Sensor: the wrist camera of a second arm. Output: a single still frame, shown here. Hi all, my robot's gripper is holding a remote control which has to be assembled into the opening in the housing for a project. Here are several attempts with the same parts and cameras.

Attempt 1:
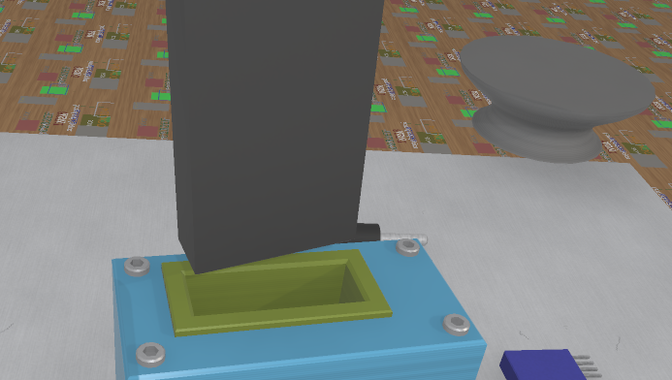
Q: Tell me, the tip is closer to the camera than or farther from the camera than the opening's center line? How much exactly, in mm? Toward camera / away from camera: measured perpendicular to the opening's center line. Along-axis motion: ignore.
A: 5.0 mm farther
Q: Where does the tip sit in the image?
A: (267, 243)

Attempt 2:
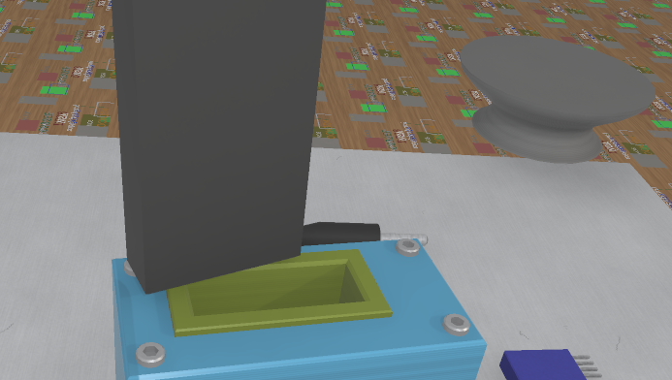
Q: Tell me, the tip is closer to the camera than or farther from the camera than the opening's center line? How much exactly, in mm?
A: 5.4 mm farther
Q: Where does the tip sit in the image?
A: (215, 262)

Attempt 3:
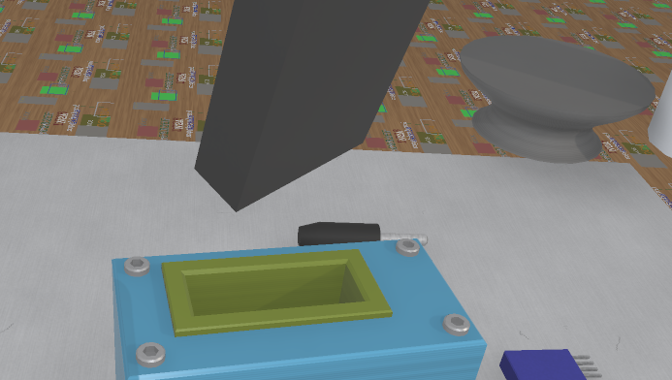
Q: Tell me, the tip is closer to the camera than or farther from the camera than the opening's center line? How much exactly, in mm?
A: 5.5 mm farther
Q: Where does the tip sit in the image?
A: (281, 159)

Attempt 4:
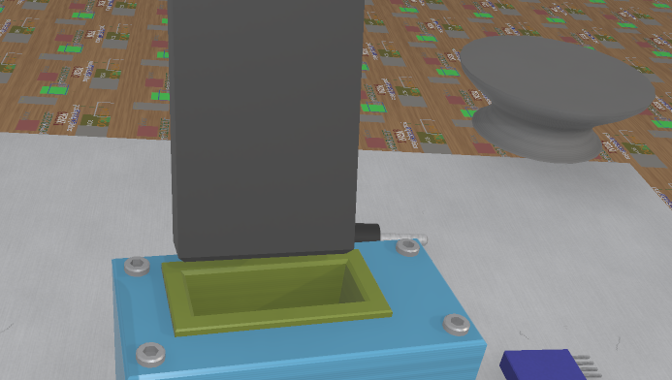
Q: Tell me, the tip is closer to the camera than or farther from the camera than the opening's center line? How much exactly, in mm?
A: 0.9 mm closer
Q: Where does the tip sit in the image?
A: (262, 250)

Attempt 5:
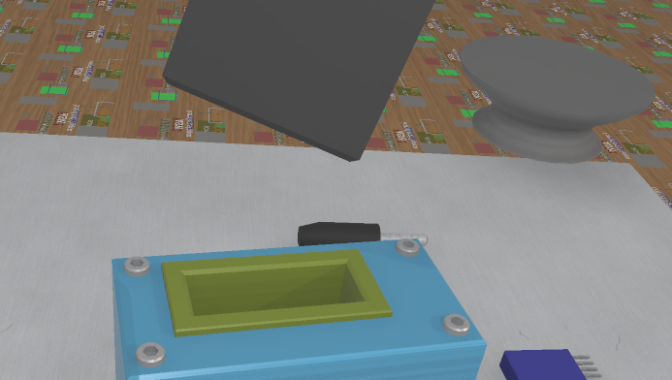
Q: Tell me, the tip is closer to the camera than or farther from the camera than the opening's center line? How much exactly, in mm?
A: 8.5 mm closer
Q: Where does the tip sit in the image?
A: (262, 117)

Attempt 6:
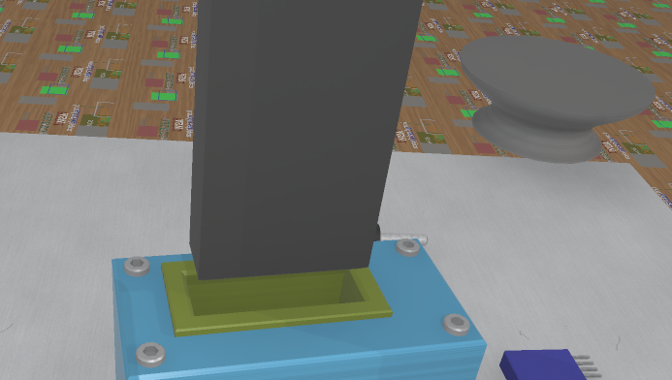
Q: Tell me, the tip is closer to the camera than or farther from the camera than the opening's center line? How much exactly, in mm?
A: 0.0 mm
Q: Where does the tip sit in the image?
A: (278, 260)

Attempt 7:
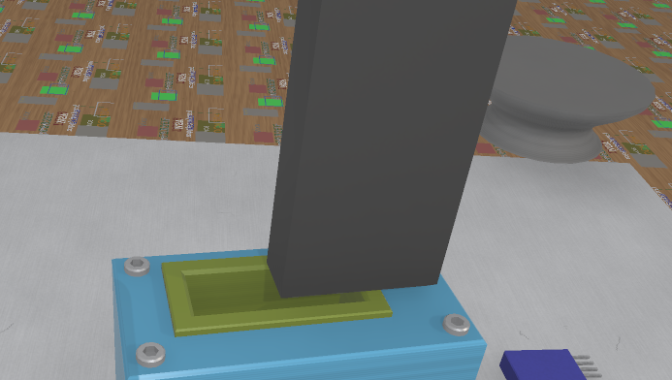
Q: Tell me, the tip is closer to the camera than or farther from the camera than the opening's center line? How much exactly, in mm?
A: 7.1 mm farther
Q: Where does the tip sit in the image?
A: (350, 277)

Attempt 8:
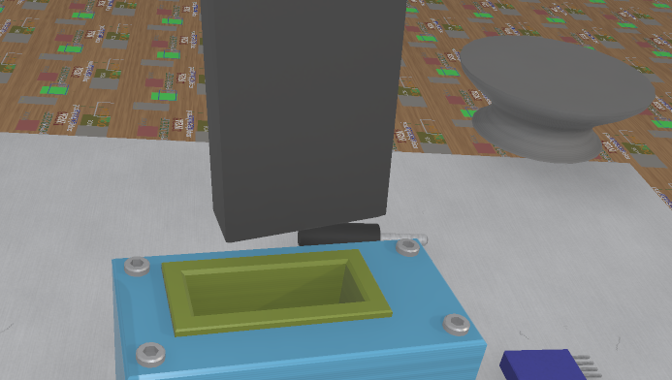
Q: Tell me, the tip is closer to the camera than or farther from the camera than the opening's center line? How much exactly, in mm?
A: 12.5 mm farther
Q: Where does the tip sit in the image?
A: (299, 217)
